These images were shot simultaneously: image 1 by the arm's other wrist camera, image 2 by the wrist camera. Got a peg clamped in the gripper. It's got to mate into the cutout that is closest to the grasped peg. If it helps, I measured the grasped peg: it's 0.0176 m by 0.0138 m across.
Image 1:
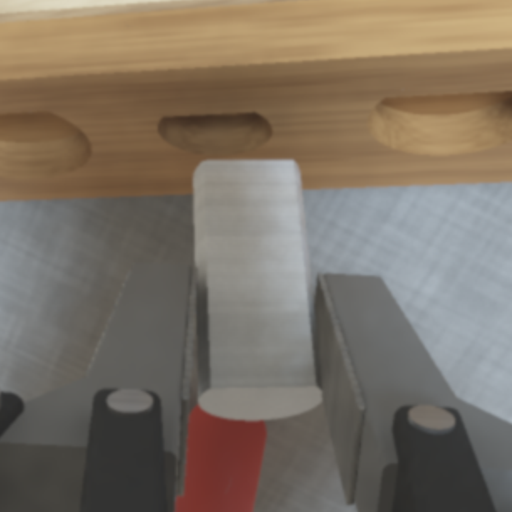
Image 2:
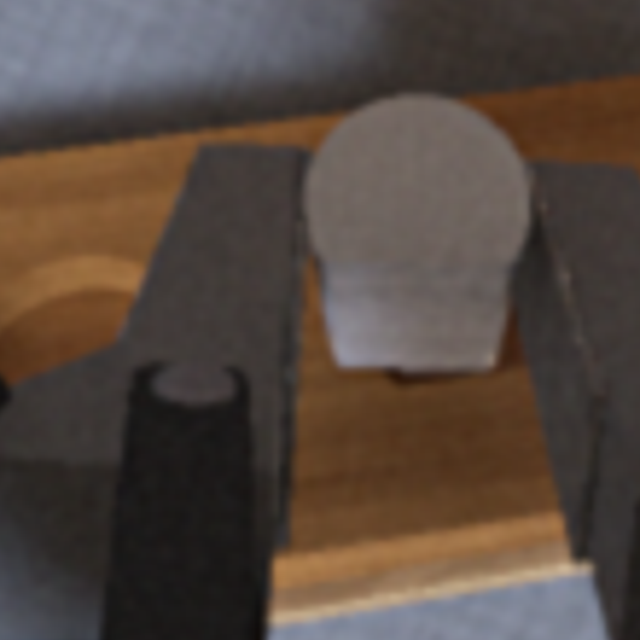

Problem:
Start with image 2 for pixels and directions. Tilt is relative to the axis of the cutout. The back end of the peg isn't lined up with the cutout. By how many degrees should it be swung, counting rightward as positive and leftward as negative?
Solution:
+2°
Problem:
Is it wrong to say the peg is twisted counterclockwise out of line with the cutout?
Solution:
Yes
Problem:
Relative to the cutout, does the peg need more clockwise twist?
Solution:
No.
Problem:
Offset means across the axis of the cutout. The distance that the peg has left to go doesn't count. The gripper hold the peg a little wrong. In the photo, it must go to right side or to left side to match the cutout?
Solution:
Right side
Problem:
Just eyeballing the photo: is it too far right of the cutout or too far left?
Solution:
It's too far left.
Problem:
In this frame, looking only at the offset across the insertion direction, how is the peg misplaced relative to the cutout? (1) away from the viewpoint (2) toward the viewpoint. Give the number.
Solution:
2
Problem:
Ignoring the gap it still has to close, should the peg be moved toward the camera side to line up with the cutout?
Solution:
No
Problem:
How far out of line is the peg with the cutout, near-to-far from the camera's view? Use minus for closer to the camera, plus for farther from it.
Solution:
-5 mm
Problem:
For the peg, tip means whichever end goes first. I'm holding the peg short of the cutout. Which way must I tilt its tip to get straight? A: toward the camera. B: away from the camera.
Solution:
A
